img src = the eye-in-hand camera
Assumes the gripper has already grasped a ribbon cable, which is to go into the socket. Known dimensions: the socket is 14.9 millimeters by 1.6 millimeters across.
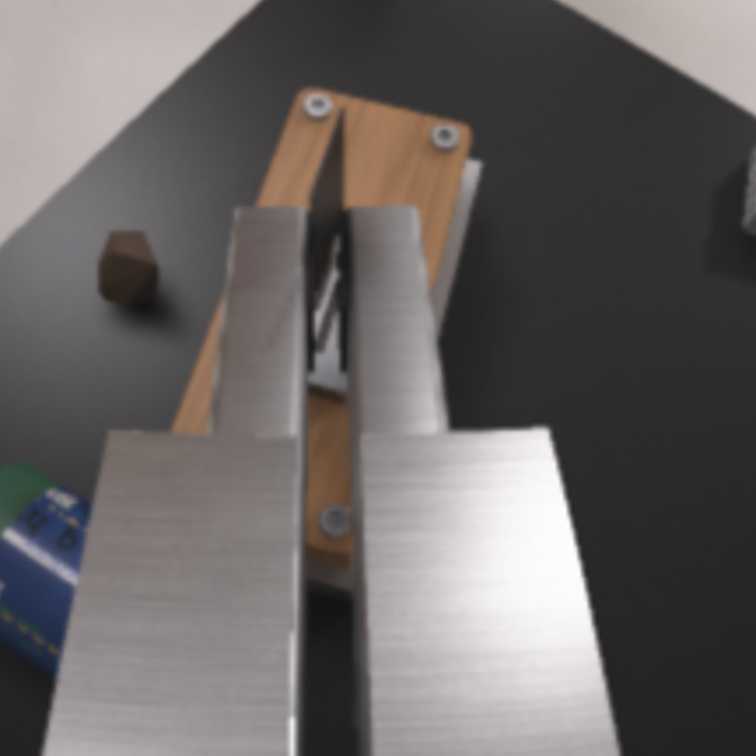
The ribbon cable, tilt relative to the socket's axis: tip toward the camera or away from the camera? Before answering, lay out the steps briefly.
If it were straight, the ribbon cable would be seen about 25° from end-on
It's seen about 22° from end-on
Its rear end leans 25 - 22 = 3° toward the camera, so its tip points away from the camera
So: away
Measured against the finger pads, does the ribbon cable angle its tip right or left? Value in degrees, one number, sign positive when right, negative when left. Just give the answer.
1
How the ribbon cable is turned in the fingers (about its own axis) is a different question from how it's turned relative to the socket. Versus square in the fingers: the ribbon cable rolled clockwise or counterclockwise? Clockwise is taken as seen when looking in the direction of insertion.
clockwise
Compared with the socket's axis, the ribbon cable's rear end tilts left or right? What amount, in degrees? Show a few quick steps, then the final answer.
Tip at [330, 274]
30 mm back along its center line: [328, 194]
If it were straight, that would be at [331, 186]
The difference has a component of 3.3 px left
At about 7.0 px/mm, that's 3.3 / 7.0 = 0.5 mm
Its rear end leans asin(0.5 / 30) = 1° that way, so its tip points right
So: left, 1°
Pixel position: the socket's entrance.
[329, 315]
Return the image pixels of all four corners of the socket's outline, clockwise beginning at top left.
[336, 279], [344, 281], [322, 352], [313, 350]
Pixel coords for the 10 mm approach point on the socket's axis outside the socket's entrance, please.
[329, 293]
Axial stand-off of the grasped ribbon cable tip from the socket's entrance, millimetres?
17.9 mm
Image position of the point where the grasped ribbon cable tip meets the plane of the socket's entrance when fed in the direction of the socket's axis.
[329, 314]
